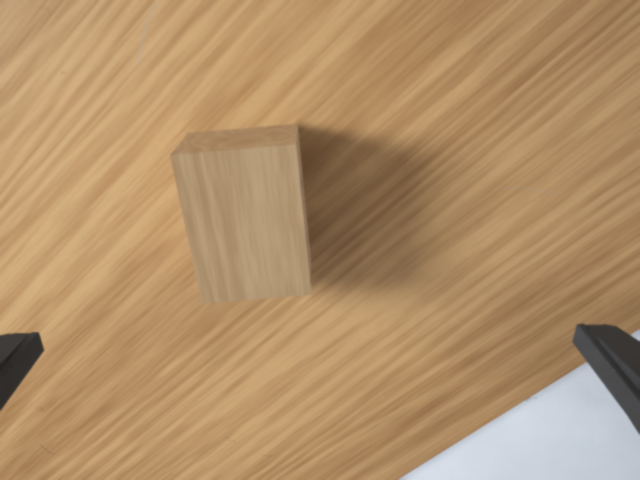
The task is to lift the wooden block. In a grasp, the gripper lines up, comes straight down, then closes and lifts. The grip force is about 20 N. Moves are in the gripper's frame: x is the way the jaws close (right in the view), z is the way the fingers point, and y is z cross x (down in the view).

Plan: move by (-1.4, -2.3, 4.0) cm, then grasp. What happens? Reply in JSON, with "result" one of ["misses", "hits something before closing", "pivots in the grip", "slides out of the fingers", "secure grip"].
{"result": "secure grip"}

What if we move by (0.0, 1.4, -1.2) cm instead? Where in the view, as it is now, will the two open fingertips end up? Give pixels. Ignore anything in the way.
(30, 453) and (588, 442)

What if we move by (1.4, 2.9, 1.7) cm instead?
(169, 393) and (573, 386)

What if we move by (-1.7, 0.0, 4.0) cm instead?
(46, 241) and (430, 236)

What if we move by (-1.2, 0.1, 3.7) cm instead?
(66, 250) and (455, 246)
